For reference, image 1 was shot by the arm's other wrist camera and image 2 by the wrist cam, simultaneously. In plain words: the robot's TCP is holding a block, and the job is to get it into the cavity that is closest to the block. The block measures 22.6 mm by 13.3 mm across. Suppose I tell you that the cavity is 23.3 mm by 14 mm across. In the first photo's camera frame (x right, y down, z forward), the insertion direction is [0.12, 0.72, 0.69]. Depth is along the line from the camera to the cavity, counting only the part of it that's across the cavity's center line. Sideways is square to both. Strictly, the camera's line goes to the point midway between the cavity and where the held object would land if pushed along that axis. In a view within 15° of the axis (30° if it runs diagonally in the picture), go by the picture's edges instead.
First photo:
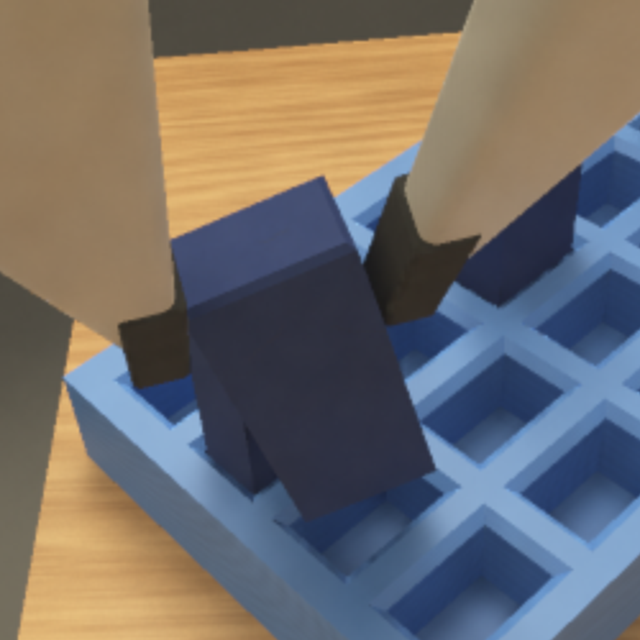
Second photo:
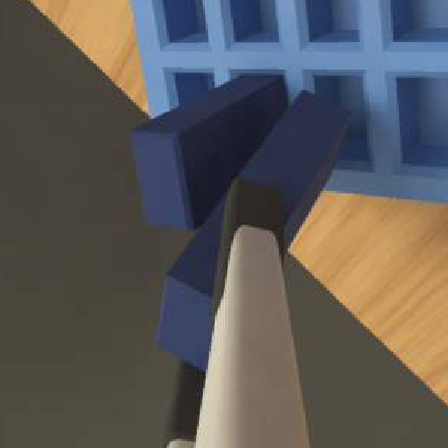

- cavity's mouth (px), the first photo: [366, 502]
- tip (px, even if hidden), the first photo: [358, 465]
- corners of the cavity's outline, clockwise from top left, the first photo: [287, 518], [384, 441], [445, 486], [346, 570]
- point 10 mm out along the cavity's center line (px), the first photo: [364, 466]
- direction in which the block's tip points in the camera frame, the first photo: [0.31, 0.55, 0.78]
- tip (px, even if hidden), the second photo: [318, 131]
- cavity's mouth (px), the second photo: [338, 121]
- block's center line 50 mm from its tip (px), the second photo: [222, 280]
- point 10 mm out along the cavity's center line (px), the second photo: [322, 134]
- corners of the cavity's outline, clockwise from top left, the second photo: [309, 77], [359, 78], [367, 165], [318, 160]
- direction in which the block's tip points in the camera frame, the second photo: [0.39, -0.52, 0.76]
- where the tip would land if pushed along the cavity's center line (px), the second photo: [333, 120]
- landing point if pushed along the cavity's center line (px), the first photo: [360, 497]
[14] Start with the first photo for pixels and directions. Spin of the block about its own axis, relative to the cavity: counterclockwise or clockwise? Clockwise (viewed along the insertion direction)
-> clockwise
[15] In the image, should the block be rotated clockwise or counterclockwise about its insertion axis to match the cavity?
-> counterclockwise
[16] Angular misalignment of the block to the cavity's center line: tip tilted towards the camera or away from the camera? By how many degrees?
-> away, 11°
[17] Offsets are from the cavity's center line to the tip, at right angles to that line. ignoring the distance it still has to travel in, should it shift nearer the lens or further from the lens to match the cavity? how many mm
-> nearer the lens, 1.2 mm
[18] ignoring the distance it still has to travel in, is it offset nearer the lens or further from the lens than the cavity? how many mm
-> further from the lens, 1.2 mm
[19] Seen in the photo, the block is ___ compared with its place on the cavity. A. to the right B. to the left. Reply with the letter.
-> B
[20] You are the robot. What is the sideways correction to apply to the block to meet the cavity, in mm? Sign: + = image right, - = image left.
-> +0.9 mm
